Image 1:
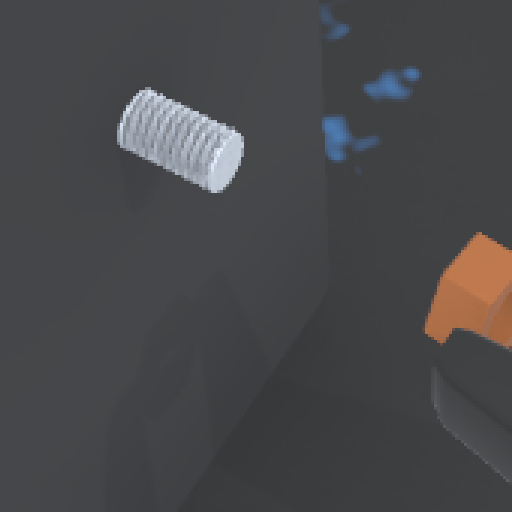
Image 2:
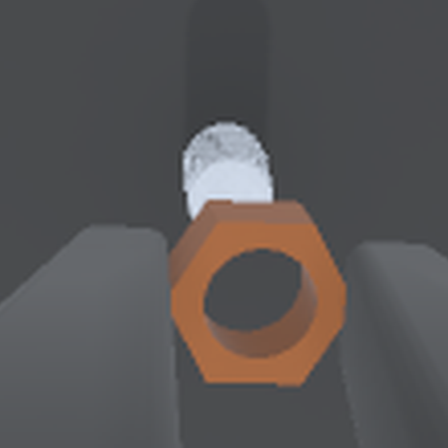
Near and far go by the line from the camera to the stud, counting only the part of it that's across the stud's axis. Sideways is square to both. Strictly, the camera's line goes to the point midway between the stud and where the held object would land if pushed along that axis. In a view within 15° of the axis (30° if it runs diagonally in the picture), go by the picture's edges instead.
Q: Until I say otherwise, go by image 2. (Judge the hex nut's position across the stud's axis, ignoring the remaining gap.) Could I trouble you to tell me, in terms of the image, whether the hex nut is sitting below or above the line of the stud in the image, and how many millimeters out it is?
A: Above, 1 mm
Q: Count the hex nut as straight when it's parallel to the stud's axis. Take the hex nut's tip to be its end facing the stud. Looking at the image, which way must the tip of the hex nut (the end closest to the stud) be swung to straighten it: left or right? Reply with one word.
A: right
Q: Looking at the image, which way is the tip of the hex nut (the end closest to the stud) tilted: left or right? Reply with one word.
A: left
